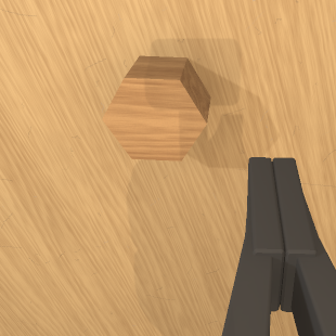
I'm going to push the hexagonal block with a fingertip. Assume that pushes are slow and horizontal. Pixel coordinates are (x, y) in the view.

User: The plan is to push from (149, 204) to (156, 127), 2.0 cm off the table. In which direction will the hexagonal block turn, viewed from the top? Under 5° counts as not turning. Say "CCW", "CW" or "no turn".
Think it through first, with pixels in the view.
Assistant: In the view, it goes mostly up.
The center of mass is at (160, 107).
The push's line passes through the center of mass.
Pushing up, through the center of mass, slides it with almost no turn.
Answer: no turn
